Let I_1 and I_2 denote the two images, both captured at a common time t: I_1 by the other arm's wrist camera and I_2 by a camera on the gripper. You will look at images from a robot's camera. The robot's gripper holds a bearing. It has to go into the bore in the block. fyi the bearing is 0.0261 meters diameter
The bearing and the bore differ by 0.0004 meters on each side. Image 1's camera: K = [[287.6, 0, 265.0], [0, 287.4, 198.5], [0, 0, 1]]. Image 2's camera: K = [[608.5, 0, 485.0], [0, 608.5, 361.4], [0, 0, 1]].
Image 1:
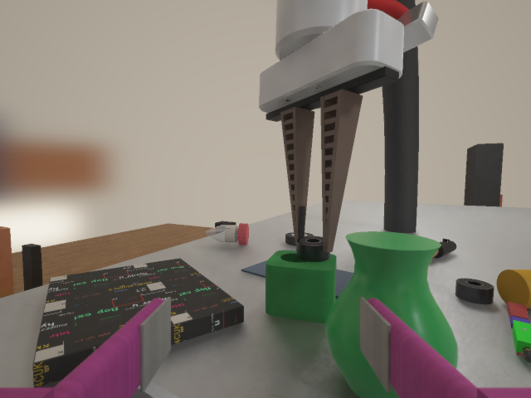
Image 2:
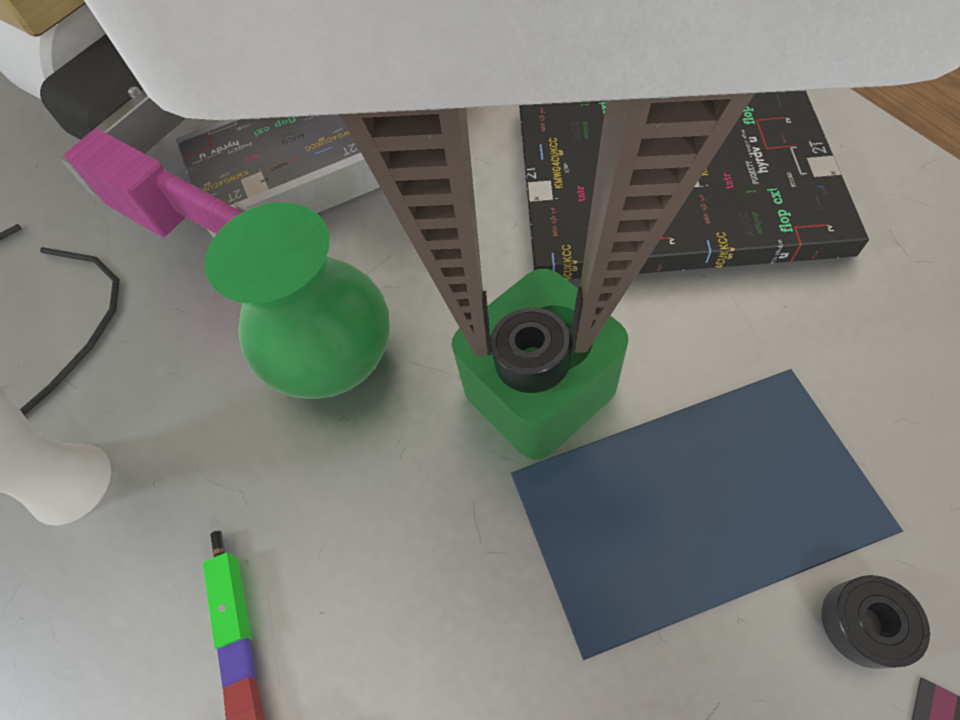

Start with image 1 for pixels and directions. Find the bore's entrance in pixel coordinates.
(297, 257)

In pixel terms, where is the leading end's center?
(313, 255)

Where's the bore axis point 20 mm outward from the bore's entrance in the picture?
(297, 232)

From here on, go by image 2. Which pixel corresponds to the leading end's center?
(532, 359)

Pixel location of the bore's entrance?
(554, 337)

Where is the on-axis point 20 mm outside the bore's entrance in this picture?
(555, 306)

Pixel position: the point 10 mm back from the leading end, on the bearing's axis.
(530, 343)

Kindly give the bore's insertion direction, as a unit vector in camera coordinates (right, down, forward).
[0.09, 0.47, 0.88]

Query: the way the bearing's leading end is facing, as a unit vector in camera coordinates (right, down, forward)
[0.14, 0.53, 0.84]

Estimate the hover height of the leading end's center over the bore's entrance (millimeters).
2 mm

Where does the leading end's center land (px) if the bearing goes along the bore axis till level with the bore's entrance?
(532, 362)

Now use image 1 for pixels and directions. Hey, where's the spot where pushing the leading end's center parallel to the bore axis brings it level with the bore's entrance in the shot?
(313, 258)

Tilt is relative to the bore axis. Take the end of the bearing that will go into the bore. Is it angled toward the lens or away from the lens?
Away from the lens

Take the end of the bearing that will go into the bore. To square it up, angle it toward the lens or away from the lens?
Toward the lens
